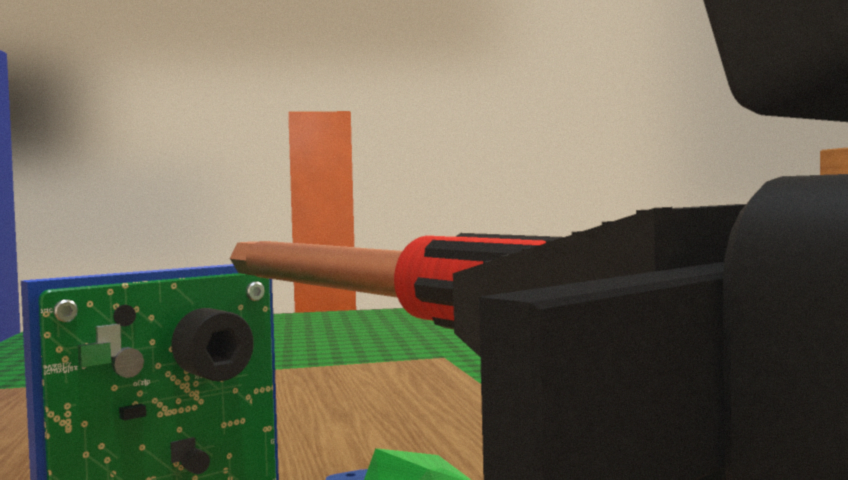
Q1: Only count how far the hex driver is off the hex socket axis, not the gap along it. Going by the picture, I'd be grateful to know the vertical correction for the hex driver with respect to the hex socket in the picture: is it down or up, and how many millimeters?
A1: Down, 24.2 mm

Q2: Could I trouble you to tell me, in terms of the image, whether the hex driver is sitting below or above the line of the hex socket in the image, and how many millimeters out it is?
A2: Above, 24.2 mm

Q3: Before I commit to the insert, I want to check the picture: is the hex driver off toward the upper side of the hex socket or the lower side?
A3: It's off toward the upper side in the picture.

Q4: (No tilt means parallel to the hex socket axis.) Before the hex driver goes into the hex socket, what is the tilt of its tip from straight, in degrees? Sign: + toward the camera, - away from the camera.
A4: -2°

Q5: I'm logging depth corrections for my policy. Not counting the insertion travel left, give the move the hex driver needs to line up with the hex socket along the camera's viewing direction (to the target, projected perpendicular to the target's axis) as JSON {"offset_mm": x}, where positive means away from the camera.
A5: {"offset_mm": 6.5}

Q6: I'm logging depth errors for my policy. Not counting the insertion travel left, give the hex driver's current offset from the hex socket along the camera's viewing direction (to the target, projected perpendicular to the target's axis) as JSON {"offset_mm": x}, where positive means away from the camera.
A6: {"offset_mm": -6.5}
